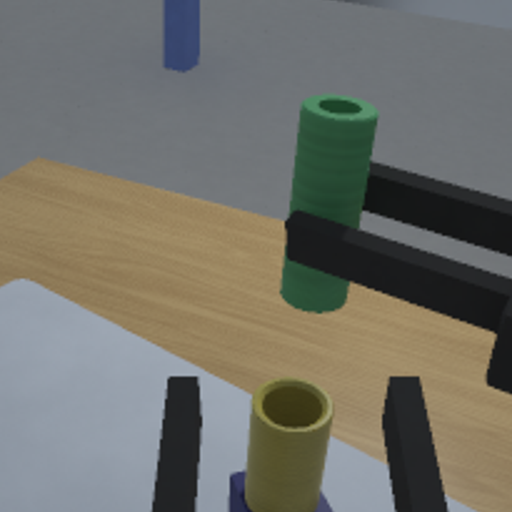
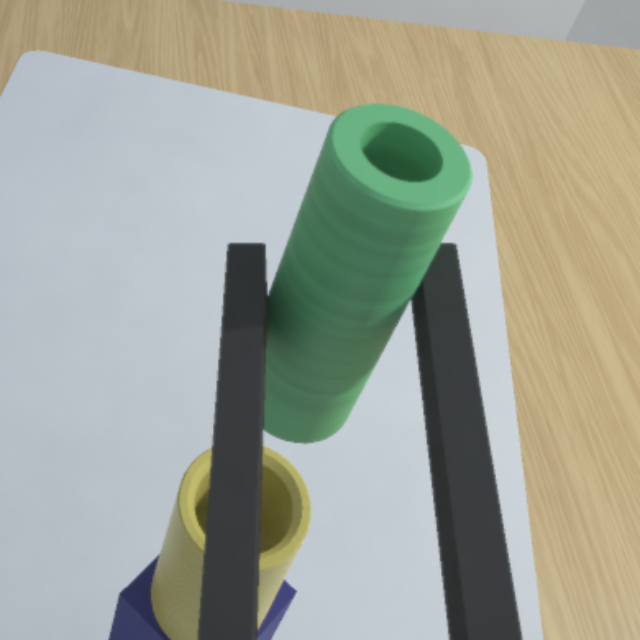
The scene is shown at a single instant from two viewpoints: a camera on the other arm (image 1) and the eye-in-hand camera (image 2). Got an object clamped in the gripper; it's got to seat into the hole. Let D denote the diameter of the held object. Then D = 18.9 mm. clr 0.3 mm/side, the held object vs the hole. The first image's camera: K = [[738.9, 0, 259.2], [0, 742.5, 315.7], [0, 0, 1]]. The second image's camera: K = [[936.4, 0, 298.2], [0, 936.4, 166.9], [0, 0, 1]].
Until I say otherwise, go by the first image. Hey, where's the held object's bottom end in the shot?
(313, 294)
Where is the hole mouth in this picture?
(292, 403)
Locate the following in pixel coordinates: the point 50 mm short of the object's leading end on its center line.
(337, 121)
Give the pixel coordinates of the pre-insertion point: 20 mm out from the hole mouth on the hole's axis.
(298, 353)
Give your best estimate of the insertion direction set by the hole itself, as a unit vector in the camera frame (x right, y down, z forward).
[-0.06, 0.81, 0.58]
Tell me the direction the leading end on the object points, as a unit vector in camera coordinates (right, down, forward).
[-0.08, 0.82, 0.57]
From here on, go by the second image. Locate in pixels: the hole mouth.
(245, 501)
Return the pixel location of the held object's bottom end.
(295, 390)
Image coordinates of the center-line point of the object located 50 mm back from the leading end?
(392, 172)
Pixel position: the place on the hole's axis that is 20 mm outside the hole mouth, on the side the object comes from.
(266, 448)
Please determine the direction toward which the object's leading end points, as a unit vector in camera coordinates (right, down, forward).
[-0.25, 0.71, 0.66]
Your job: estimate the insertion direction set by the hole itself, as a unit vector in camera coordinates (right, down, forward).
[-0.22, 0.71, 0.67]
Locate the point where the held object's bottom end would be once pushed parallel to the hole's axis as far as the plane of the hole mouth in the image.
(246, 512)
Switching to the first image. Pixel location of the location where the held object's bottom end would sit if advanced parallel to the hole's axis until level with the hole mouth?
(299, 405)
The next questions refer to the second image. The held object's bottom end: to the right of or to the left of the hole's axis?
right
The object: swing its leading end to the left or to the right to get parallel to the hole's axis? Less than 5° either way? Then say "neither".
neither
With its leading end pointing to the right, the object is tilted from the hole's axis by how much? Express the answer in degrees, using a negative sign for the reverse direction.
-1.3
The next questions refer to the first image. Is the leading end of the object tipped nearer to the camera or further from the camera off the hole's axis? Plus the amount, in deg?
nearer, 1.2°
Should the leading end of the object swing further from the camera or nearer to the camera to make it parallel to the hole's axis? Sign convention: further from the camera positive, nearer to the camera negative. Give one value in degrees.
+1.2
